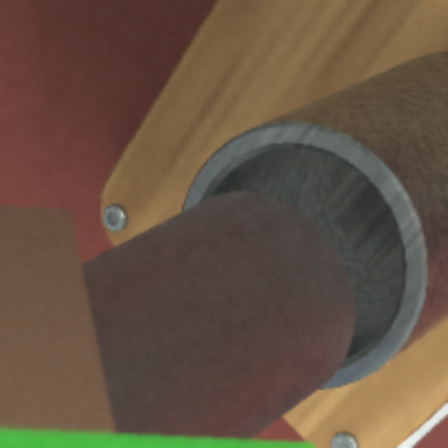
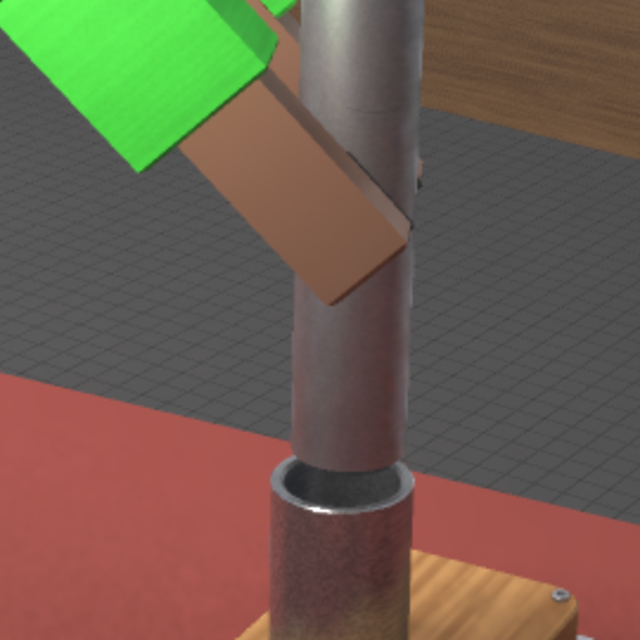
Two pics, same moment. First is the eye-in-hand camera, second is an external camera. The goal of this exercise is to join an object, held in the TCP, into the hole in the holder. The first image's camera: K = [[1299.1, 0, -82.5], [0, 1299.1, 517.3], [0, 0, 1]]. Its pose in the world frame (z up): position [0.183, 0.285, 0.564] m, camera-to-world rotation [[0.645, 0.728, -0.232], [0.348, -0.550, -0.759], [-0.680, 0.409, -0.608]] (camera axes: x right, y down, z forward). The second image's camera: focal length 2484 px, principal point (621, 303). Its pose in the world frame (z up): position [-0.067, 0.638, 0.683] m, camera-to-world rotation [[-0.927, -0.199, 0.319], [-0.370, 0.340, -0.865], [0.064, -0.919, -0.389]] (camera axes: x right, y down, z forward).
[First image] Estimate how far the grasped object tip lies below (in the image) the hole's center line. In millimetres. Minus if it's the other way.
1.5
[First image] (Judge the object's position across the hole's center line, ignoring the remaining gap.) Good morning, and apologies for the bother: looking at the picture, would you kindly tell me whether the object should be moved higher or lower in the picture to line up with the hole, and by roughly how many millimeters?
Higher, by 1.5 mm
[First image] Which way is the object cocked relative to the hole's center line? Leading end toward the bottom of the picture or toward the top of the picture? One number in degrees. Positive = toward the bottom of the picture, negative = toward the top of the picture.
-1.0
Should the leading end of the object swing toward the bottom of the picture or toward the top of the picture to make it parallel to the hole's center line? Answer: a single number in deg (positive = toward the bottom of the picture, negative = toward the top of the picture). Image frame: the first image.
1.0
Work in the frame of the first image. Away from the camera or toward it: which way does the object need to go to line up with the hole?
toward
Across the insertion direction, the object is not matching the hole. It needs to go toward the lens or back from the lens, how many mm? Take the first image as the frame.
Toward the lens, 3.0 mm.
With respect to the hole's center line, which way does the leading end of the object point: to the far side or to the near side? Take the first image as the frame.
Near side
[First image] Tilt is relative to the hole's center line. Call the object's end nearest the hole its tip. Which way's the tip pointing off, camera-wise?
Toward the camera.
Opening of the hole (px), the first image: (292, 262)
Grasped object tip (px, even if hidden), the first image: (261, 294)
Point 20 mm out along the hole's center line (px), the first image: (196, 317)
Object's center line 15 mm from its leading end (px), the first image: (187, 340)
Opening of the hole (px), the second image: (342, 478)
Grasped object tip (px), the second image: (348, 455)
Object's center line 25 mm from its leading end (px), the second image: (351, 350)
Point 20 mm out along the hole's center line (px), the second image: (344, 395)
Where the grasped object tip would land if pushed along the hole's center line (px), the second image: (347, 471)
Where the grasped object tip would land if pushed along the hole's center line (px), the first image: (278, 284)
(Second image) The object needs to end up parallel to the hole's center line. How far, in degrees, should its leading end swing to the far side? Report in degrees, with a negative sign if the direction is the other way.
1.8
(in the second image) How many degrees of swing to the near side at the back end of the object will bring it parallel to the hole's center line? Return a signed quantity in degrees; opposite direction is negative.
1.8
